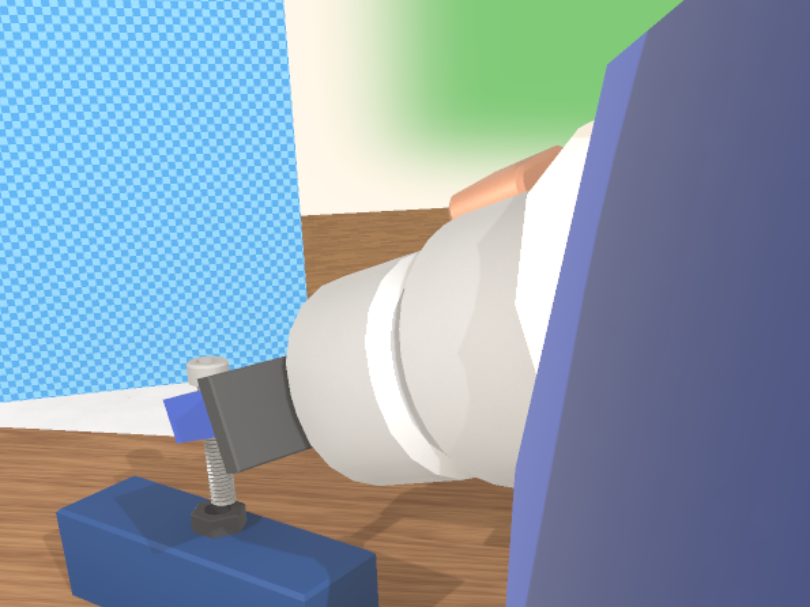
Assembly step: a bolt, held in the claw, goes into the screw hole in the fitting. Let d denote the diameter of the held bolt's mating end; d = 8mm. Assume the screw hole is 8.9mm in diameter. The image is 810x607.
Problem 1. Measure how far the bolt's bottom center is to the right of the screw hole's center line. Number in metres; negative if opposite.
0.0020

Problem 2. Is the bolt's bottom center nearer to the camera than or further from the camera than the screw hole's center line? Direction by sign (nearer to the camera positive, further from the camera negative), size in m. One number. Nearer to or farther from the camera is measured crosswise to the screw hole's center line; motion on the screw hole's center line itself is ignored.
-0.0010

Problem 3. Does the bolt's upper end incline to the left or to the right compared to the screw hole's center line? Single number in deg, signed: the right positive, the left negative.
0.3

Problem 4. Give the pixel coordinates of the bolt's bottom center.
(223, 501)

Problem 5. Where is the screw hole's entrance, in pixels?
(218, 508)

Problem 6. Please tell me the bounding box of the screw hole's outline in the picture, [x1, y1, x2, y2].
[203, 502, 232, 514]

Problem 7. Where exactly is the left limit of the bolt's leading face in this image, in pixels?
(211, 502)

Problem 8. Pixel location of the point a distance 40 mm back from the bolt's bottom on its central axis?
(209, 381)

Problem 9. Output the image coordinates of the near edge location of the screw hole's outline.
(218, 514)

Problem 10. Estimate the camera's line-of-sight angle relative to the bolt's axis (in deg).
67.8 degrees

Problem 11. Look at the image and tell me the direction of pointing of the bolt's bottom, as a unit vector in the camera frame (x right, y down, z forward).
[-0.01, 0.93, 0.37]

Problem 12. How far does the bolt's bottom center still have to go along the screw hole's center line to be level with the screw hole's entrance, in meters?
0.0018 m

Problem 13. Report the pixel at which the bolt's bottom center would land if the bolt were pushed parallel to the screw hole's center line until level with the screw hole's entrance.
(224, 506)
